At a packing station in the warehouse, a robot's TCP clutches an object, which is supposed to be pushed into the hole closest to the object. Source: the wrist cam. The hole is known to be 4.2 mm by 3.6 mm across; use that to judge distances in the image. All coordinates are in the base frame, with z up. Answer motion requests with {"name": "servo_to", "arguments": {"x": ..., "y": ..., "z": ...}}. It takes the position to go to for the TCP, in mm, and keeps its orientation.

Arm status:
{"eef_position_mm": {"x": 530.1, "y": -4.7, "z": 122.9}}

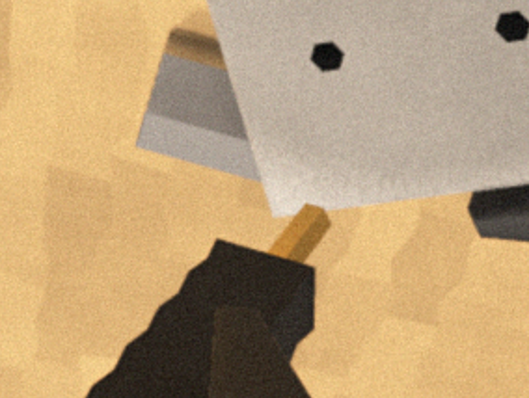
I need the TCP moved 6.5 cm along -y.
{"name": "servo_to", "arguments": {"x": 530.1, "y": -69.7, "z": 122.9}}
